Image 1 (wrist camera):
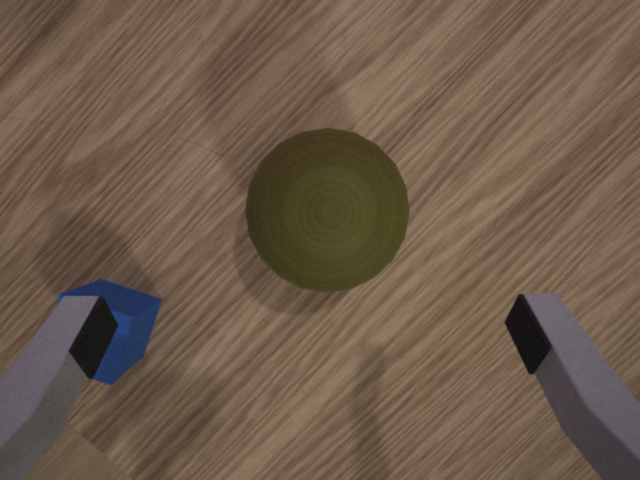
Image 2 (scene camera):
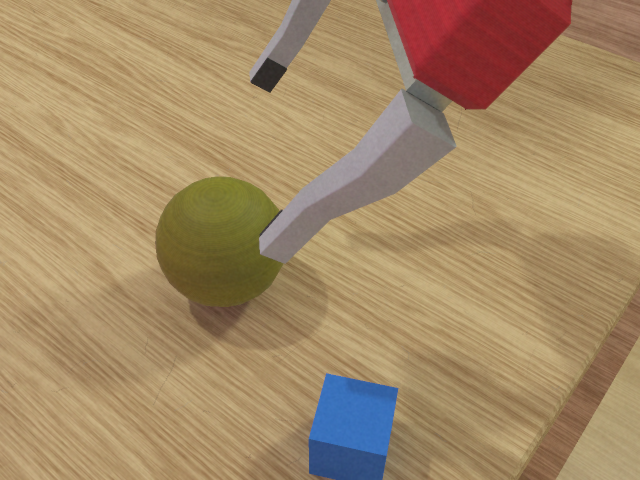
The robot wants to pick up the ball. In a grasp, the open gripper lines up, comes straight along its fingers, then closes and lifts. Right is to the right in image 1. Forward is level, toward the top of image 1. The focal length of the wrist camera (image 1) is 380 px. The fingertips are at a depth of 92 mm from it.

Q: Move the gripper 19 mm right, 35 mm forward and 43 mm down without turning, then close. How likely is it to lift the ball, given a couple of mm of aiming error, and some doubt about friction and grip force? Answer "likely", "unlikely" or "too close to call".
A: too close to call

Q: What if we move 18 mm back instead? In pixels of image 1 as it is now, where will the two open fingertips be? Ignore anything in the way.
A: [114, 383] and [506, 379]

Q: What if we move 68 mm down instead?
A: [197, 266] and [427, 264]
